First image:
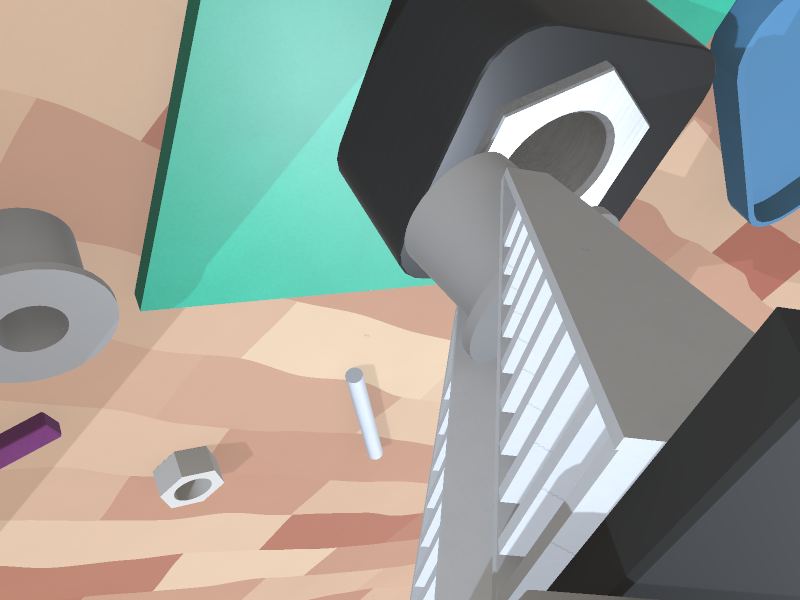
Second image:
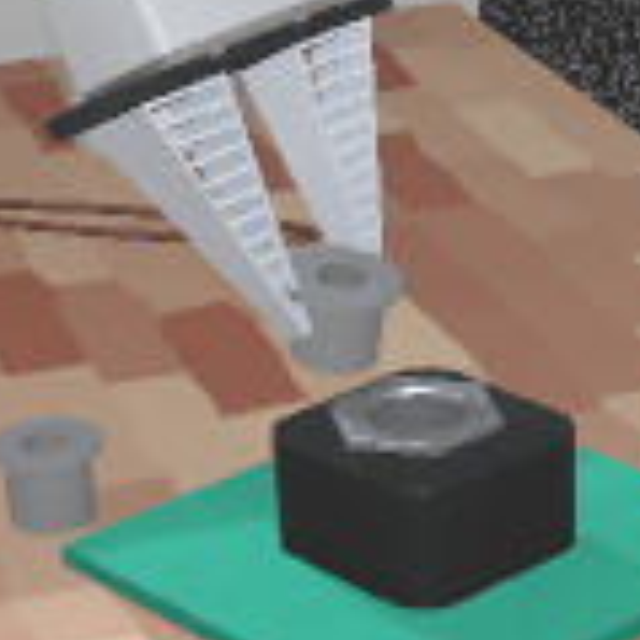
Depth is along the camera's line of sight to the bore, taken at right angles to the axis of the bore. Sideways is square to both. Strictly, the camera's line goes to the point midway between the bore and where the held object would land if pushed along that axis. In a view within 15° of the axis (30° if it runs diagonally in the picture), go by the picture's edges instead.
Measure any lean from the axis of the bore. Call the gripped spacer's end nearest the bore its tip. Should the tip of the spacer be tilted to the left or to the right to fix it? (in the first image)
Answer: The tip should be tilted to the right.

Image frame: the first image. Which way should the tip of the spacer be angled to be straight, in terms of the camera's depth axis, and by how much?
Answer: Away from the camera, 9°

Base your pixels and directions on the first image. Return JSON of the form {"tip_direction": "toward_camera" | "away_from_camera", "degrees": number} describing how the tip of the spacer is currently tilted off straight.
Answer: {"tip_direction": "toward_camera", "degrees": 9}

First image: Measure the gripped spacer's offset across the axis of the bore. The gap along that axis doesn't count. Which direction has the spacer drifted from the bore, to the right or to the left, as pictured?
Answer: It has drifted to the left.

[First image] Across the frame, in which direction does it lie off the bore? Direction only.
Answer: left

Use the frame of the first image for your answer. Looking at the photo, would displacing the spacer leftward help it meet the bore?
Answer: No

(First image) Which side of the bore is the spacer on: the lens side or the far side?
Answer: the lens side

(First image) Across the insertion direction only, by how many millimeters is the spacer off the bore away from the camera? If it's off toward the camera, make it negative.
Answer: -23.7 mm
